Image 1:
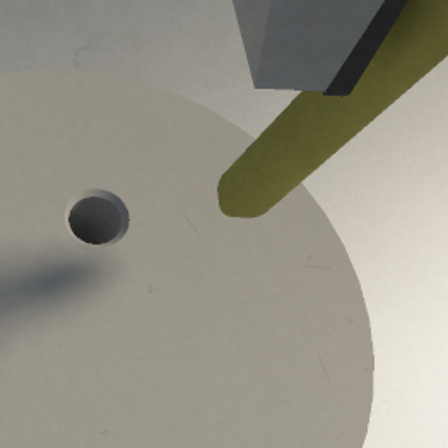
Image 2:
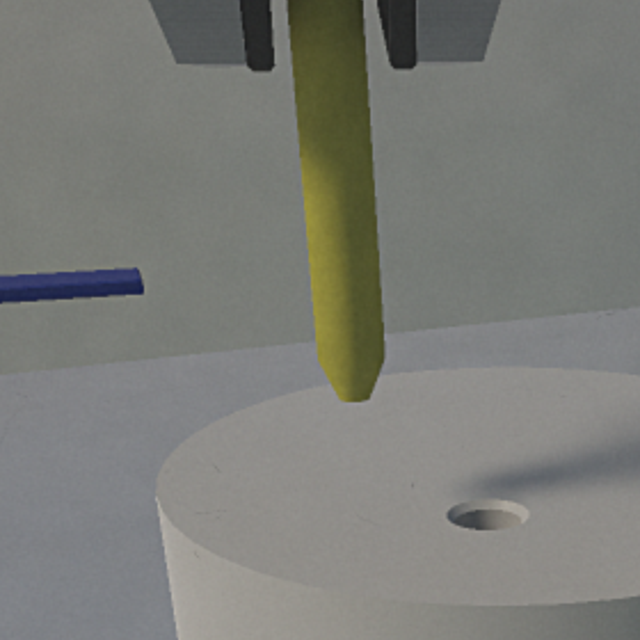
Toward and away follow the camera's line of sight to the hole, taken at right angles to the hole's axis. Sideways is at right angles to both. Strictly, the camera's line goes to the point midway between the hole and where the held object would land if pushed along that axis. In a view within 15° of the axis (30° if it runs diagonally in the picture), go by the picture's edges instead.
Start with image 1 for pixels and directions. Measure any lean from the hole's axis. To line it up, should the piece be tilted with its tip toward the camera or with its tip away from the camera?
Tilt it 3° with its tip toward the camera.

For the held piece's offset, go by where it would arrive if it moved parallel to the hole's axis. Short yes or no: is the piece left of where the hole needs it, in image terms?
No

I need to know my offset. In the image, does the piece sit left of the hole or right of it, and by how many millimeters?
Right of it, 12.1 mm

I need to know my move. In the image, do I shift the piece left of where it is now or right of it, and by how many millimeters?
Left of it, 12.1 mm

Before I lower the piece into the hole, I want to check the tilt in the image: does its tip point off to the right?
No

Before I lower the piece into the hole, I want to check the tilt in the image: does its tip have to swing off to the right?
Yes
